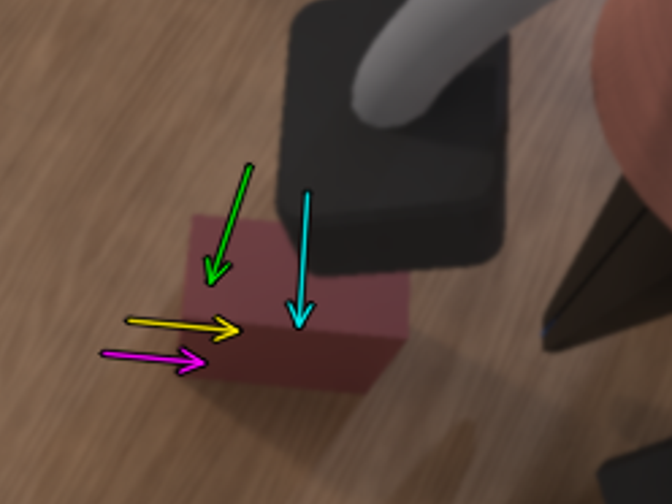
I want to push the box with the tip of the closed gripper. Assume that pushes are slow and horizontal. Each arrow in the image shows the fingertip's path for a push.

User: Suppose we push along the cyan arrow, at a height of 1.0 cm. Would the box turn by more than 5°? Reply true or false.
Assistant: true
